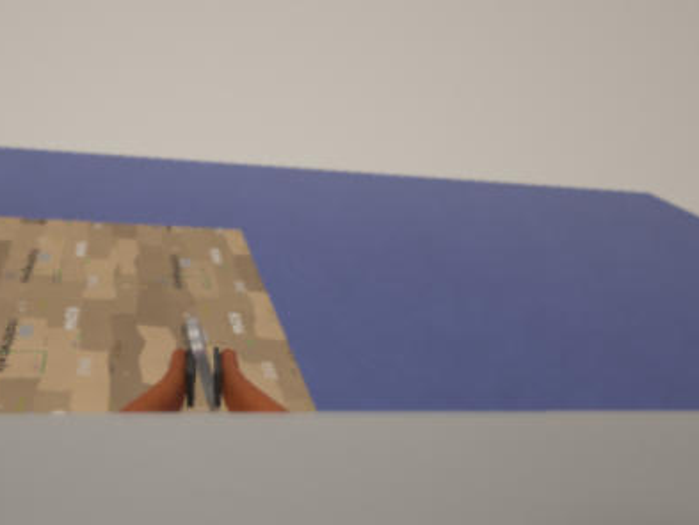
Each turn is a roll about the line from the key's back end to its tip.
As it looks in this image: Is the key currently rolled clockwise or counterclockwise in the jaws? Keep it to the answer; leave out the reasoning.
counterclockwise

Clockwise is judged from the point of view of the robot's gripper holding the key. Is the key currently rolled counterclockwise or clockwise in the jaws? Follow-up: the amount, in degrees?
15 degrees counterclockwise

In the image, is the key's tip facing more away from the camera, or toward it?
away
